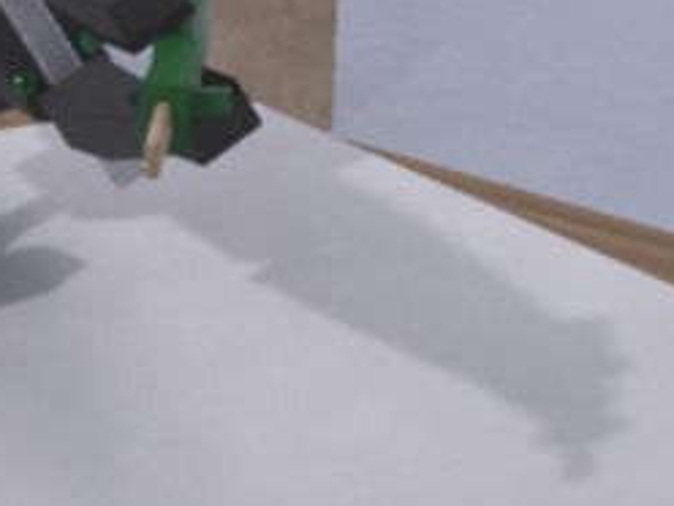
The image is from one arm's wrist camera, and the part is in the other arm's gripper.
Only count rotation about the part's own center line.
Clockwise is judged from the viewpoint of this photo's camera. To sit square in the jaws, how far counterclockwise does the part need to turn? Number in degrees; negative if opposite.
28.7
